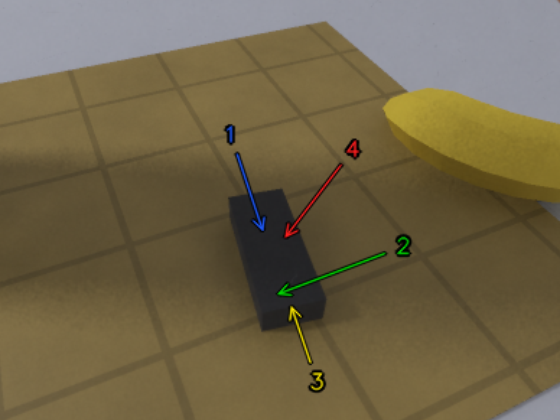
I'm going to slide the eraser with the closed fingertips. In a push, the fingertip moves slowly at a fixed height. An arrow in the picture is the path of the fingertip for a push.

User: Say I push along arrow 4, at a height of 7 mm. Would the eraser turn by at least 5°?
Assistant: Yes.
